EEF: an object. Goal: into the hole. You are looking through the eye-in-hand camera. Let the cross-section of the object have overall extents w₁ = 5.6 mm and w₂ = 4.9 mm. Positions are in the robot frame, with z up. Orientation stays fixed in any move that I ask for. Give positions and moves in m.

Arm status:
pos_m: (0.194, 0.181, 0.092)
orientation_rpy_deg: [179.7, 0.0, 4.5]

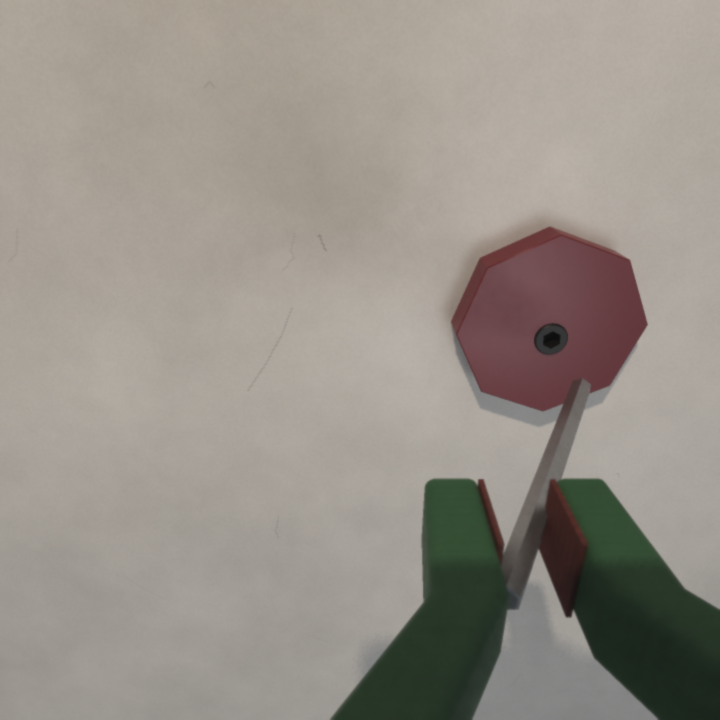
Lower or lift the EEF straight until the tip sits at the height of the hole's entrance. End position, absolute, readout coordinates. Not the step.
(0.194, 0.181, 0.064)
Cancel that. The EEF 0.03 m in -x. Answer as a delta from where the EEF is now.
(-0.030, 0.000, 0.000)
